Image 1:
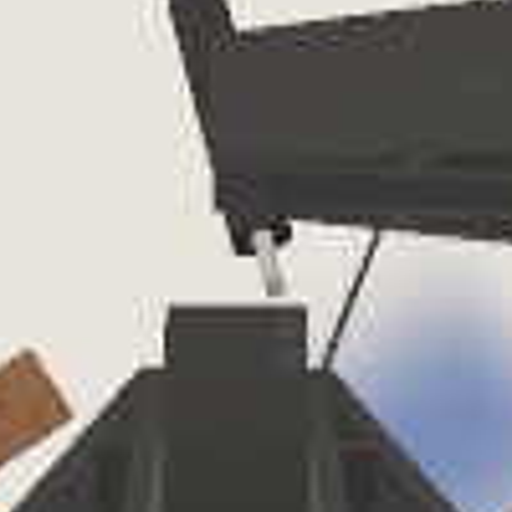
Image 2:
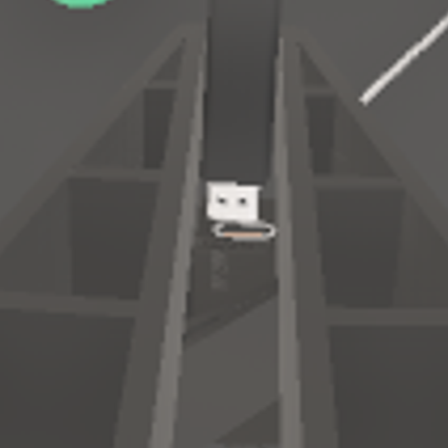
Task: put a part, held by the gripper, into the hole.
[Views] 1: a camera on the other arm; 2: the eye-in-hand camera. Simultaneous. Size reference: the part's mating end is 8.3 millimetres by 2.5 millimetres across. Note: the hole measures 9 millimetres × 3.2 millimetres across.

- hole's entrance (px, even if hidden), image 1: (254, 322)
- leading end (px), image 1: (275, 288)
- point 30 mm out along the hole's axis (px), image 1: (254, 112)
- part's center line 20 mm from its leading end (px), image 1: (237, 151)
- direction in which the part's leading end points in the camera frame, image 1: [0.25, 0.91, -0.34]
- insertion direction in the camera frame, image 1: [0.00, 0.95, -0.33]
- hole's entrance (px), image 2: (244, 230)
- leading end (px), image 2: (232, 218)
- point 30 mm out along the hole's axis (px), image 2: (250, 72)
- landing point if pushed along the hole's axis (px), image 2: (231, 238)
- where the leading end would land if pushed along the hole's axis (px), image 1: (275, 318)
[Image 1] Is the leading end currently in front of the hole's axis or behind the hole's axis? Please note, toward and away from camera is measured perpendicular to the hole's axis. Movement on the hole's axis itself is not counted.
in front
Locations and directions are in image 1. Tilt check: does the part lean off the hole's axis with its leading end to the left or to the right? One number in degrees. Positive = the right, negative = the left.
15
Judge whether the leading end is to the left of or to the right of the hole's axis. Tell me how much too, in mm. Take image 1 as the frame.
2.8 mm right
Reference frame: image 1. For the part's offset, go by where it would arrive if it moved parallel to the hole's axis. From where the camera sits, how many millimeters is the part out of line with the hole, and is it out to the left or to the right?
2.8 mm, to the right
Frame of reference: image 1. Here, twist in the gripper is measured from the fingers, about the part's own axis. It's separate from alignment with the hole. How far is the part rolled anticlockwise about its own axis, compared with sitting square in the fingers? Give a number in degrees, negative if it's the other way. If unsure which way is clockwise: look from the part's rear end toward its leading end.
-5
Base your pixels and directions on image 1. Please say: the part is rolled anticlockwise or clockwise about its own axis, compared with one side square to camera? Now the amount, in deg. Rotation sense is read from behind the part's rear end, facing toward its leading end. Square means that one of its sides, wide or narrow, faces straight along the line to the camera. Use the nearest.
Unclear from this view: somewhere between 21 degrees clockwise and 17 degrees anticlockwise. I'd look again from closer, or from another side.
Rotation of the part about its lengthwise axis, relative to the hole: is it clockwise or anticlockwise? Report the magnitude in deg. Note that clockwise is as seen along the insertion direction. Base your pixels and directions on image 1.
5 degrees clockwise
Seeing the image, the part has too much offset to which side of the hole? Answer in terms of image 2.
The left
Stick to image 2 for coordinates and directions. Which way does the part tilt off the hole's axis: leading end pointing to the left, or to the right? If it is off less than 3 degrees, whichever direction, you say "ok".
ok
